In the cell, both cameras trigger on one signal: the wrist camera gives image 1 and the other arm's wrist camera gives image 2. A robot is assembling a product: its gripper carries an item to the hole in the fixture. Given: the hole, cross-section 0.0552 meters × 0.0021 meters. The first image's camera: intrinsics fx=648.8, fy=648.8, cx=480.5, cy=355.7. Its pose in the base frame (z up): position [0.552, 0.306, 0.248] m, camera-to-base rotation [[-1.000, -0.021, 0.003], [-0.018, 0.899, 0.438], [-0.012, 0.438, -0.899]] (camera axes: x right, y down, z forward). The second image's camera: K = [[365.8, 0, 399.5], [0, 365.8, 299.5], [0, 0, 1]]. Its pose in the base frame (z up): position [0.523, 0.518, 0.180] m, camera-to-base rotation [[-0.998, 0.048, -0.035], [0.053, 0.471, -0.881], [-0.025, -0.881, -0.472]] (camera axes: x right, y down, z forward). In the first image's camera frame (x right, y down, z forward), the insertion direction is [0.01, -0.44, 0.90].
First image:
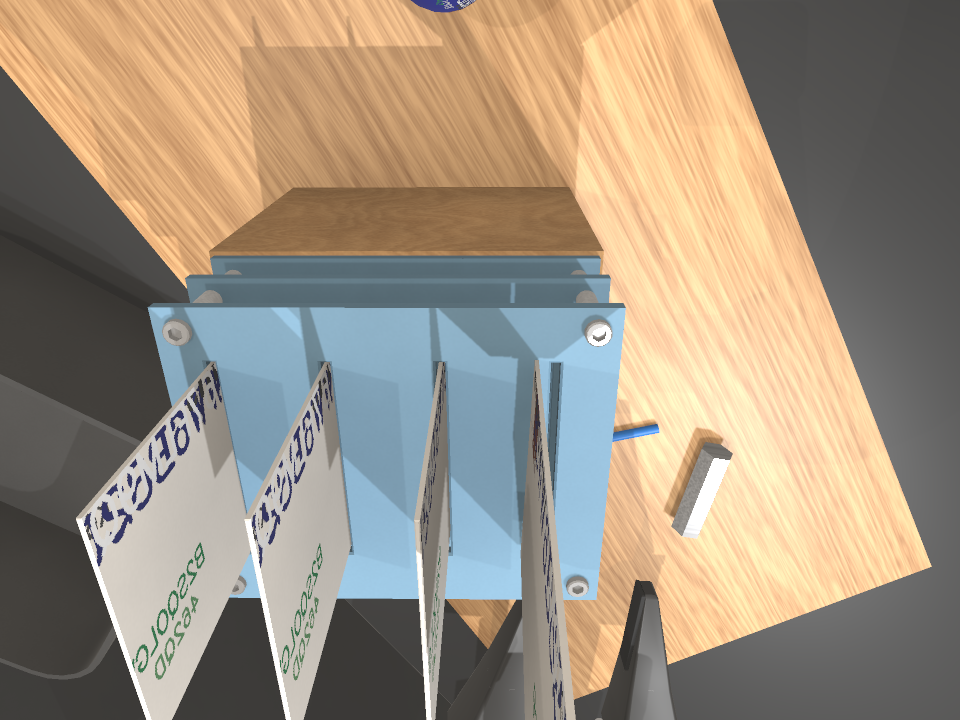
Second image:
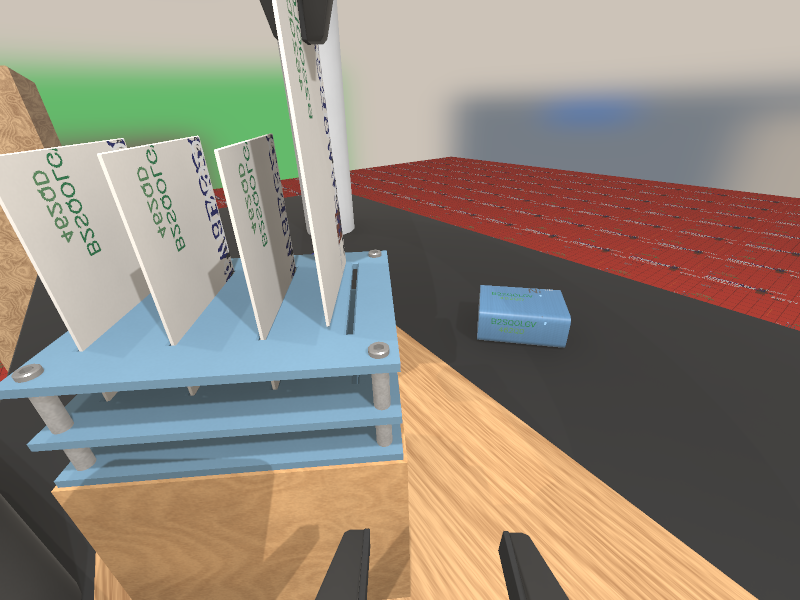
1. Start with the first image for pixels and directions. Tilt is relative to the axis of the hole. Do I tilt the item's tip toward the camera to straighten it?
Yes.
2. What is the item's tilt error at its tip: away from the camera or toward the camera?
The tip is off by 2° away from the camera.
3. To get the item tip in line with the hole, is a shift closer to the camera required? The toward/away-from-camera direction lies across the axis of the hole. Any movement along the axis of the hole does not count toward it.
No
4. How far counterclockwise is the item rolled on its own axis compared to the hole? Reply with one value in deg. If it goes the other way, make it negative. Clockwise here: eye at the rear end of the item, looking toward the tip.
-2
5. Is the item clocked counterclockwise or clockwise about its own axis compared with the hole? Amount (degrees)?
Clockwise, 2°
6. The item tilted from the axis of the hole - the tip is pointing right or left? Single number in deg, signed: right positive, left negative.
1
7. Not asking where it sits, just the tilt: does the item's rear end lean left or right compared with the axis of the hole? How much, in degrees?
Left, 1°
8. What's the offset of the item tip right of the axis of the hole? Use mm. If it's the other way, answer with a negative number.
-5.1
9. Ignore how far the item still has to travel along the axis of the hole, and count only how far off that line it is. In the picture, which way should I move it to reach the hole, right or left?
right
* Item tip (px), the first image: (529, 462)
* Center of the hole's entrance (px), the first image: (550, 466)
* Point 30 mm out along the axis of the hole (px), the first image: (563, 556)
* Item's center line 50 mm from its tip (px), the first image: (537, 631)
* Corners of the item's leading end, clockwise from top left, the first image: (534, 365), (538, 365), (524, 547), (520, 547)
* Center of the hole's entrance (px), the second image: (352, 291)
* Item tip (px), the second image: (338, 288)
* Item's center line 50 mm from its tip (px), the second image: (316, 139)
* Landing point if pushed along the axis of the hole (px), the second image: (338, 290)
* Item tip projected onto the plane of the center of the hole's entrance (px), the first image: (528, 460)
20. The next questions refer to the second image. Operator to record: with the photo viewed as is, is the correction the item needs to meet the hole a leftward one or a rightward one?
Rightward
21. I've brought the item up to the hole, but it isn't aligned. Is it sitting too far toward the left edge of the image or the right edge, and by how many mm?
The left edge, 5.1 mm
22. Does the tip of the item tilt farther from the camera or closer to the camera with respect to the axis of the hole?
Closer
